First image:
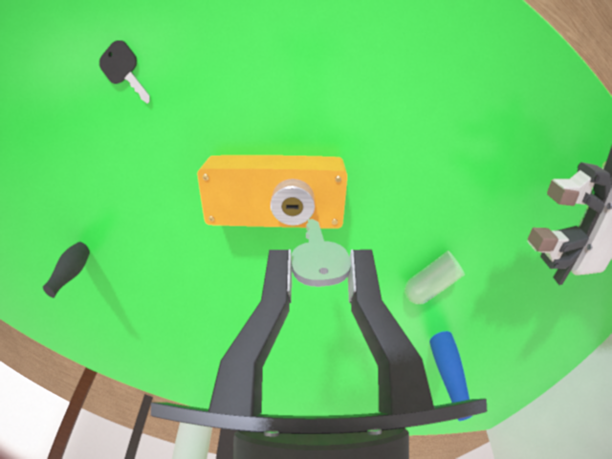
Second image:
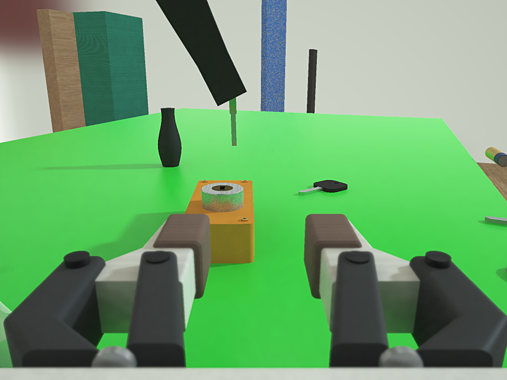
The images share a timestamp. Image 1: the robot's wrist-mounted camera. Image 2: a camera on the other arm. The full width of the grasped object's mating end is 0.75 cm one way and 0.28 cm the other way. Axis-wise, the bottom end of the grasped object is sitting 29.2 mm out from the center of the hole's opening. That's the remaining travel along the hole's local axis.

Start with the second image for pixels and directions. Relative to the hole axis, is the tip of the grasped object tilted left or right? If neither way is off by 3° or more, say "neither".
neither
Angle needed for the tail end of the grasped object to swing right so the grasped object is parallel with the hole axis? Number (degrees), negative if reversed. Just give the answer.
2
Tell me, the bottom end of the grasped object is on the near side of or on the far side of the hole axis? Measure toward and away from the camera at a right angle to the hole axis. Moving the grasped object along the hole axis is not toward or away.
Near side
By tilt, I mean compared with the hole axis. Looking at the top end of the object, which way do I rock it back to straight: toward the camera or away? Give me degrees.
Away from the camera, 8°
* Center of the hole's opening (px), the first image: (292, 206)
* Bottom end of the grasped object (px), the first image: (310, 221)
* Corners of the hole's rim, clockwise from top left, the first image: (285, 204), (298, 204), (298, 209), (286, 208)
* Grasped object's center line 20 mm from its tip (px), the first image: (316, 245)
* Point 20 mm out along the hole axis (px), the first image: (290, 224)
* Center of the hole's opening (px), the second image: (222, 188)
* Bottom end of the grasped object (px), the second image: (234, 145)
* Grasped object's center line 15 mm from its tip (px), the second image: (233, 120)
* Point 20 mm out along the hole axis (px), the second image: (221, 157)
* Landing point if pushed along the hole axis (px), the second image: (234, 192)
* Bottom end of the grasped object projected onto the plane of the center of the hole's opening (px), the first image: (309, 195)
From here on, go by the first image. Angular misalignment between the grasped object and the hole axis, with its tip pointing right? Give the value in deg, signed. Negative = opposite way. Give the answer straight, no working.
-8
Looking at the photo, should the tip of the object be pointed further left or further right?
It should be pointed further right.
